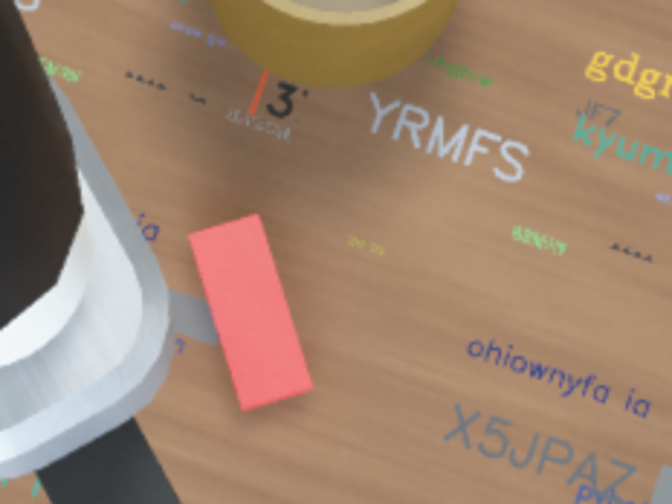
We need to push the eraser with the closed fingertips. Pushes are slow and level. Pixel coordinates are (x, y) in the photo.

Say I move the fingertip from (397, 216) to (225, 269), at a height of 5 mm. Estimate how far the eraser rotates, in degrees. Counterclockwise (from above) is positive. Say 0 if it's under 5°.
29
